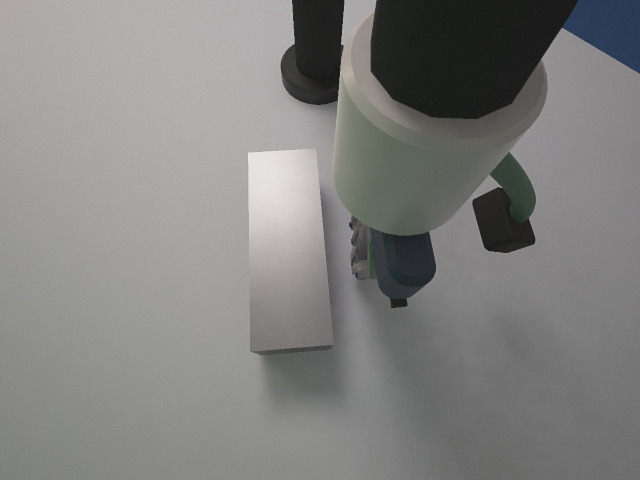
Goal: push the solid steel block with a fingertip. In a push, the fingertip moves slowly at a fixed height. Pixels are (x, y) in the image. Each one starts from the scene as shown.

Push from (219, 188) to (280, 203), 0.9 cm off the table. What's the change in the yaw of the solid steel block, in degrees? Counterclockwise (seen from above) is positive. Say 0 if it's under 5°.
-19

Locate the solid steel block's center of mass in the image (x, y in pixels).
(289, 249)

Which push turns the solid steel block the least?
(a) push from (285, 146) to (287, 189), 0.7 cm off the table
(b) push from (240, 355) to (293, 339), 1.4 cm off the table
(a)
